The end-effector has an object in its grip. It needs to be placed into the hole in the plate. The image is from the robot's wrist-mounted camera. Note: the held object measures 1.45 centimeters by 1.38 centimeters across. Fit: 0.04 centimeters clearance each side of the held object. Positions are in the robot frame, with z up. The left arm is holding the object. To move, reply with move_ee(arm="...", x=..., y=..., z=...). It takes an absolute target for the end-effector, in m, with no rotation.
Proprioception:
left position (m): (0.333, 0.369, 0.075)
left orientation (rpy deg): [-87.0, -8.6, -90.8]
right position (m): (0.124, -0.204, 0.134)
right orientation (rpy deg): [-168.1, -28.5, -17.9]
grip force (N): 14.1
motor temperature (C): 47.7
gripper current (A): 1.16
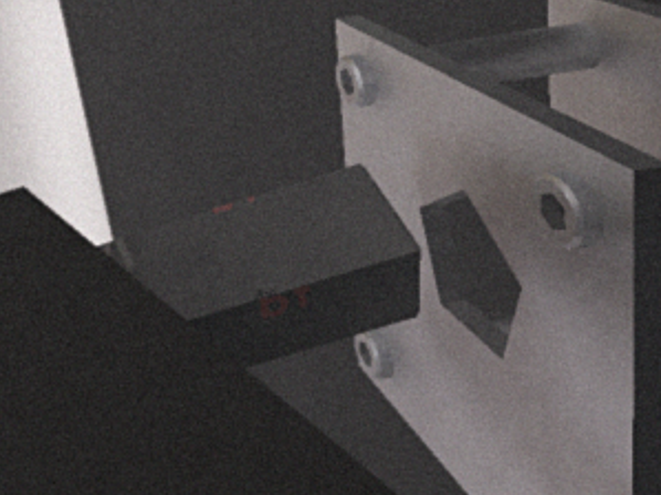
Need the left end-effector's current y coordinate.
0.369
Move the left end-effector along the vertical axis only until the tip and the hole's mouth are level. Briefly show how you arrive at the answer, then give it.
Now at (0.333, 0.369, 0.075)
Move by (0.000, 0.000, -0.007)
x: 0.333 + 0.000 = 0.333
y: 0.369 + 0.000 = 0.369
z: 0.075 - 0.007 = 0.068
=> move_ee(arm="left", x=0.333, y=0.369, z=0.068)
